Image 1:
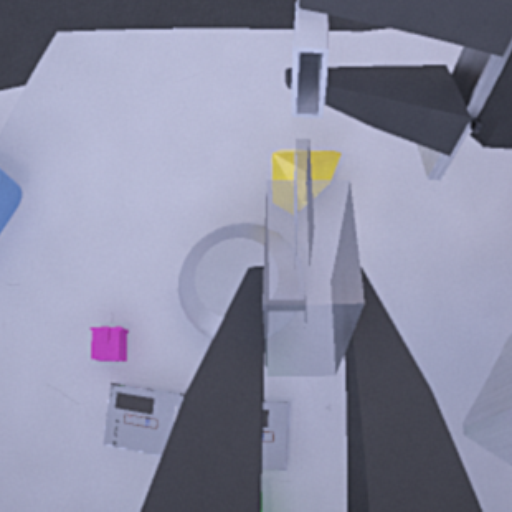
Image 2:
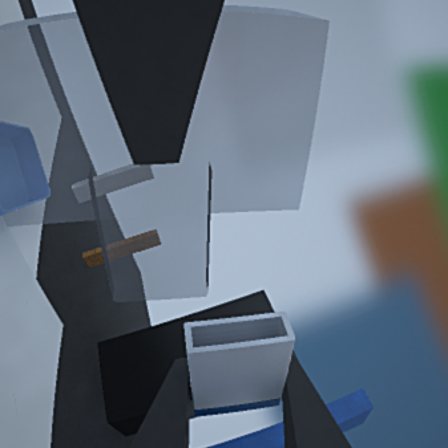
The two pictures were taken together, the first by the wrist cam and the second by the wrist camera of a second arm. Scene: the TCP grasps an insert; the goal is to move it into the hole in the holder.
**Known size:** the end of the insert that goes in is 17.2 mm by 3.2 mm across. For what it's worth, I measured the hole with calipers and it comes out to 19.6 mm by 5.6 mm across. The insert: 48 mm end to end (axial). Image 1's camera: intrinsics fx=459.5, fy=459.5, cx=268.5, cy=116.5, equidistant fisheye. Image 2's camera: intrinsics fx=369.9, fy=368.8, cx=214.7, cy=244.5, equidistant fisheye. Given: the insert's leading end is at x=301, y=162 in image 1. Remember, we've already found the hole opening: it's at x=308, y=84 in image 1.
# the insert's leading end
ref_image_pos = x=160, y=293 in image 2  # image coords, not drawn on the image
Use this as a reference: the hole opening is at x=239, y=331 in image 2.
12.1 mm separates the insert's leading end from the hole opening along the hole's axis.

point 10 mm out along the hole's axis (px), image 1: x=307, y=112
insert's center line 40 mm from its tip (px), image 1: x=305, y=312
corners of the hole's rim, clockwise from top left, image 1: x=298, y=51, x=322, y=52, x=318, y=114, x=296, y=113
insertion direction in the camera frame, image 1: [0.09, -0.69, 0.72]
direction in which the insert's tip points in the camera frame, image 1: [0.02, -0.66, 0.75]
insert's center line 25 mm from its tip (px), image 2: x=149, y=172
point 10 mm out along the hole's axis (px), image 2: x=240, y=297
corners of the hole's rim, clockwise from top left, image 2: x=190, y=326, x=281, y=316, x=288, y=335, x=193, y=347
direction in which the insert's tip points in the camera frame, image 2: [-0.03, 0.77, 0.64]
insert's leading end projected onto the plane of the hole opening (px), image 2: x=167, y=336
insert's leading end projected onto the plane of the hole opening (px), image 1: x=303, y=127
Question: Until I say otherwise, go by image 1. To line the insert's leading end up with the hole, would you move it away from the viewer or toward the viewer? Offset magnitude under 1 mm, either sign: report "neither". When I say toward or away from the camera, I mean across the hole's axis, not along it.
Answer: toward
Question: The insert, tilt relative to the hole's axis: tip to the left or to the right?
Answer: left
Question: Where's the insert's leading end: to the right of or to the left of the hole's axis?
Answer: left
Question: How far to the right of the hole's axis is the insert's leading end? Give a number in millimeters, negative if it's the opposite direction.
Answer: -1
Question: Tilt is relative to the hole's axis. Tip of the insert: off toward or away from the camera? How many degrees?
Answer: Away, 2°
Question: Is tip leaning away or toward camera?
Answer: away
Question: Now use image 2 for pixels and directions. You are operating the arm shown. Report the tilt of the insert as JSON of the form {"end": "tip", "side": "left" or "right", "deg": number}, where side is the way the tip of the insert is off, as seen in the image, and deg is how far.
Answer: {"end": "tip", "side": "left", "deg": 3}
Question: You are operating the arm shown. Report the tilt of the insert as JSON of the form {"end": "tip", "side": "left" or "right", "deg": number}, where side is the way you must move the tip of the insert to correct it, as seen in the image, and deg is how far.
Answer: {"end": "tip", "side": "right", "deg": 3}
